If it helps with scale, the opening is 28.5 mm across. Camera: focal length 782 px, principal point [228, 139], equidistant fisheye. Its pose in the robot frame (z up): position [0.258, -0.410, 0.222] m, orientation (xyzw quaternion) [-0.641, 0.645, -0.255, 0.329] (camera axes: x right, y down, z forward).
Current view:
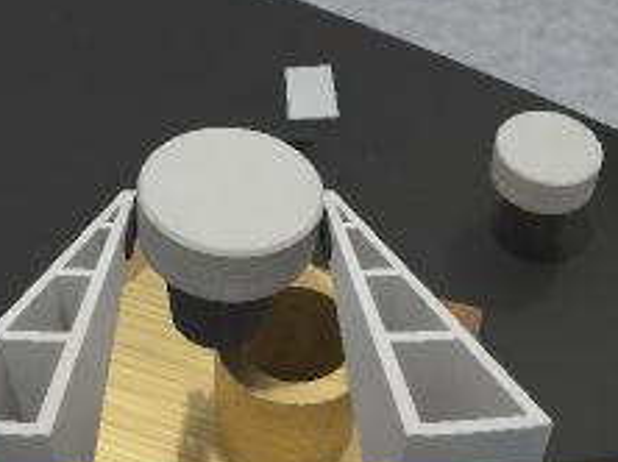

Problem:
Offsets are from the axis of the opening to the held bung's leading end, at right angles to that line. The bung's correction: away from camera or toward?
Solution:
Toward the camera.

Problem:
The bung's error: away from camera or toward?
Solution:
Away from the camera.

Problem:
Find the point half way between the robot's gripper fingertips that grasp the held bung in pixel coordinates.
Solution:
[228, 200]

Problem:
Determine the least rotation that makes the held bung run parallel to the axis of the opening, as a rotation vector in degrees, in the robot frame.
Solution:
[-4, -3, 0]

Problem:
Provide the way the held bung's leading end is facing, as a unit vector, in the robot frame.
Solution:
[-0.03, 0.17, -0.98]

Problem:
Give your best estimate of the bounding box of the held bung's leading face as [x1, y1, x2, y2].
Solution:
[170, 275, 265, 349]

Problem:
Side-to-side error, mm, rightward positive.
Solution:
-19 mm

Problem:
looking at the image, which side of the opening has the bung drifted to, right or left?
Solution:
left

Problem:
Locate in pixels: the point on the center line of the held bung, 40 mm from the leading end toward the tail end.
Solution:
[230, 193]

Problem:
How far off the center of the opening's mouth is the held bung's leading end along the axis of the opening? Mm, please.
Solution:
4 mm

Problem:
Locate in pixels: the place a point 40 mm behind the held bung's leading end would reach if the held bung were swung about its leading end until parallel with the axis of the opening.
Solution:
[216, 201]

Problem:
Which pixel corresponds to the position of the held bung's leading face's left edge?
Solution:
[171, 306]

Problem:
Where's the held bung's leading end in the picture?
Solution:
[218, 311]

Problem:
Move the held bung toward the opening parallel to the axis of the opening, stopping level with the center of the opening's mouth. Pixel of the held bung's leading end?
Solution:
[218, 319]

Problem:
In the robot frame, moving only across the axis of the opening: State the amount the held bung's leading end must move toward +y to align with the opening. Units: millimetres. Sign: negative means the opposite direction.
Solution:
-19

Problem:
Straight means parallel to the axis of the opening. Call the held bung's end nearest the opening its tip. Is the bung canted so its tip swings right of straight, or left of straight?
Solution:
Left

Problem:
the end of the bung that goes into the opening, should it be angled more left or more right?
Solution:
right

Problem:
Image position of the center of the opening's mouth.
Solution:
[296, 332]
